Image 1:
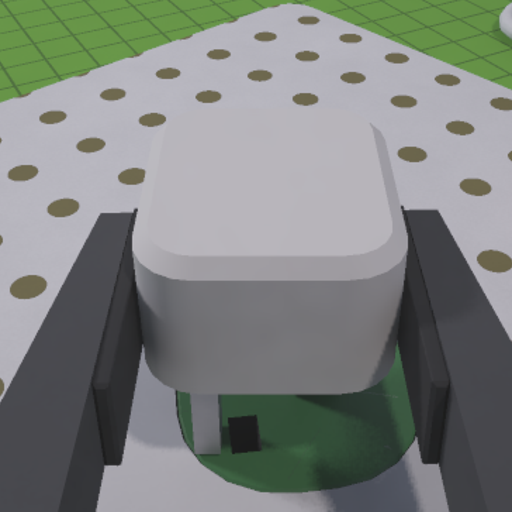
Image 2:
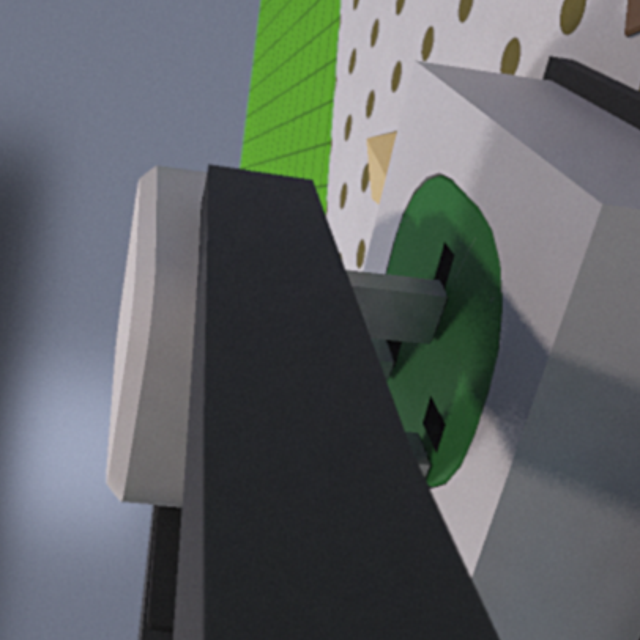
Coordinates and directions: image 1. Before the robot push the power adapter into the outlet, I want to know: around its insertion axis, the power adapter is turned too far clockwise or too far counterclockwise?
Too far clockwise
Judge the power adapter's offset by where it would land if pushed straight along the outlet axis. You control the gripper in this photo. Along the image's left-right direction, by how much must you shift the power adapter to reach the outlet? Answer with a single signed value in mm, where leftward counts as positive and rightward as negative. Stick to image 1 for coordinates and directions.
-4.0 mm
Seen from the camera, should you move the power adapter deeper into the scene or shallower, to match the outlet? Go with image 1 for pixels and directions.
Deeper
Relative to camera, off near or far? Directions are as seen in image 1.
Near
